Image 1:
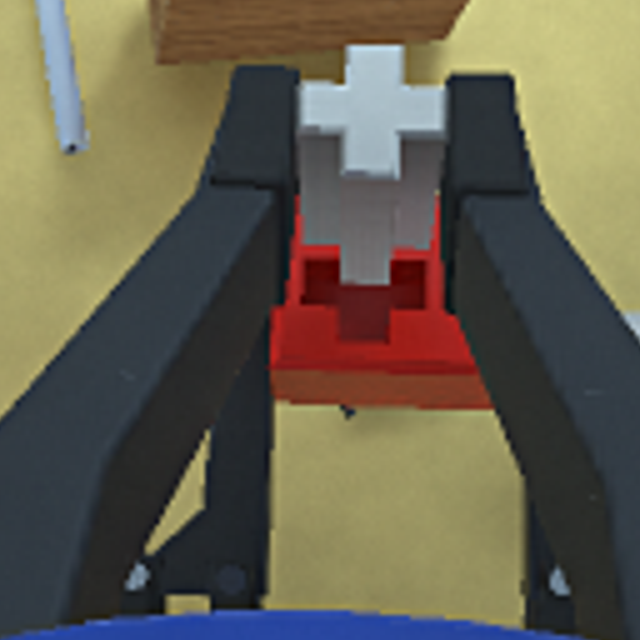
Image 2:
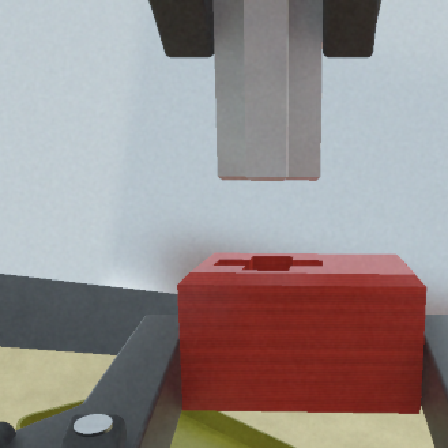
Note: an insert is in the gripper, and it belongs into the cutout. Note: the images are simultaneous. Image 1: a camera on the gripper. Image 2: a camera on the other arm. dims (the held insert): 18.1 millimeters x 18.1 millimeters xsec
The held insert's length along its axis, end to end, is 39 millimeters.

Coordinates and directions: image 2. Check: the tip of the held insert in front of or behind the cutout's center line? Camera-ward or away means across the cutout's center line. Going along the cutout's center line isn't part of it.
behind

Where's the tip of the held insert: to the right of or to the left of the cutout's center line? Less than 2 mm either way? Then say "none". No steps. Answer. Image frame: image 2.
none
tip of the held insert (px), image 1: (367, 227)
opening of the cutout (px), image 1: (365, 283)
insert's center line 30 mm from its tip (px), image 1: (371, 139)
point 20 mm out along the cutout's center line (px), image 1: (367, 237)
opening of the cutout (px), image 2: (269, 262)
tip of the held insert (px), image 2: (270, 180)
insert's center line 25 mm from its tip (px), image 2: (269, 29)
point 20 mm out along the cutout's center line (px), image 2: (268, 147)
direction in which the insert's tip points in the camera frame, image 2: [-0.01, 0.97, 0.25]
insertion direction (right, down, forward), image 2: [-0.01, 0.97, 0.25]
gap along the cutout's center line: 14 mm
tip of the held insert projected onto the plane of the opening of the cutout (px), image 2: (270, 260)
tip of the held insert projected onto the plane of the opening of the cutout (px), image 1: (365, 260)
